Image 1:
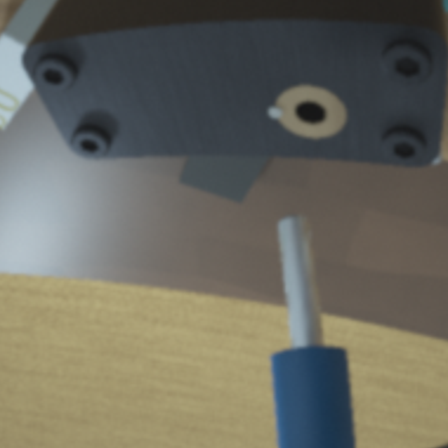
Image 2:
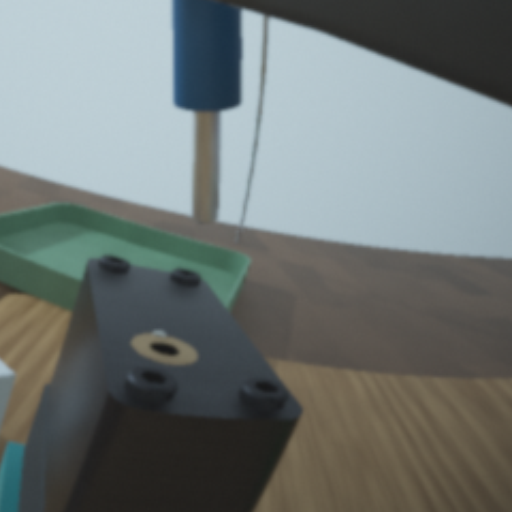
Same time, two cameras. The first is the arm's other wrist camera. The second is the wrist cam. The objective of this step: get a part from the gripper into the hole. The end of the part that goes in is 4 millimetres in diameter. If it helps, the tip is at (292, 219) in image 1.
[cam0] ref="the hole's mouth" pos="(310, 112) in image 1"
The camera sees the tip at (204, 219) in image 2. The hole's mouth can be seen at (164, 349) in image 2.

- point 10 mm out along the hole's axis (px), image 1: (303, 157)
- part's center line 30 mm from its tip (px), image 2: (207, 15)
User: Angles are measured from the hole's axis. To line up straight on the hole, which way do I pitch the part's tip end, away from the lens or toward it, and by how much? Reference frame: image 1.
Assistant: Away from the lens, 14°
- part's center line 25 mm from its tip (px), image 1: (314, 411)
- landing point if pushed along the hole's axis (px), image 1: (310, 113)
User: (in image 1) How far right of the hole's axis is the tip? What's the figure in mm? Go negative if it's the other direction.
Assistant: 0
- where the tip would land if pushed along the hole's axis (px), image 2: (164, 349)
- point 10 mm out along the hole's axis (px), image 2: (183, 291)
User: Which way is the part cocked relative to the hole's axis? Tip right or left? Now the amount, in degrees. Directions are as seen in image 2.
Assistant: right, 12°
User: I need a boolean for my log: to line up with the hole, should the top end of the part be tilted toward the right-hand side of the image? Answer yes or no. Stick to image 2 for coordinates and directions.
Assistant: yes
